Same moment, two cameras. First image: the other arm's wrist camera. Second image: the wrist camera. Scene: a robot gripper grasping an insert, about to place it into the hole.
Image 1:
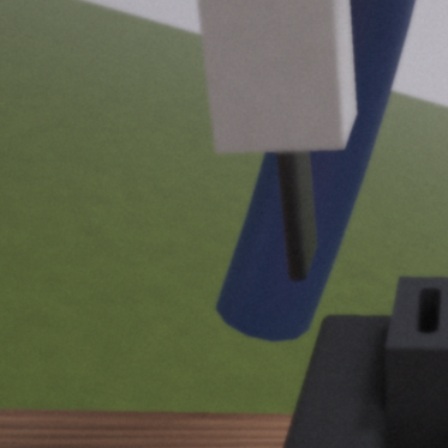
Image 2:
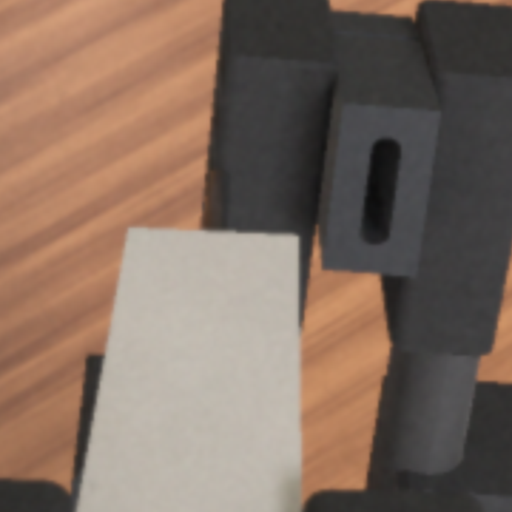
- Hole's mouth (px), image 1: [428, 309]
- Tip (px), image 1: [303, 262]
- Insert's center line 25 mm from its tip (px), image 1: [284, 45]
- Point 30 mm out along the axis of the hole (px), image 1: [430, 58]
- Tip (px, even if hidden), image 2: [217, 219]
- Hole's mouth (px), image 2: [380, 192]
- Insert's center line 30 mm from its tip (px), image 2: [201, 419]
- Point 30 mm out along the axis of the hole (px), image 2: [418, 378]
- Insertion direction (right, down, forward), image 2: [-0.03, -0.37, 0.93]
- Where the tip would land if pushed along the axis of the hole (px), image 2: [217, 186]
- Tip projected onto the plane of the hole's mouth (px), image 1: [306, 310]
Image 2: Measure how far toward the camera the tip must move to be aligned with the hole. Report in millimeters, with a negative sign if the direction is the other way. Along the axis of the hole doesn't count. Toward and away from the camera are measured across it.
-2
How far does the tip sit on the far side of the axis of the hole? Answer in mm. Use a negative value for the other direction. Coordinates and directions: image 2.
-2
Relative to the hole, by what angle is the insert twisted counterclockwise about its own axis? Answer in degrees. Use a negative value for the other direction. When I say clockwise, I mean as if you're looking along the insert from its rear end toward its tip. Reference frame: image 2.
3
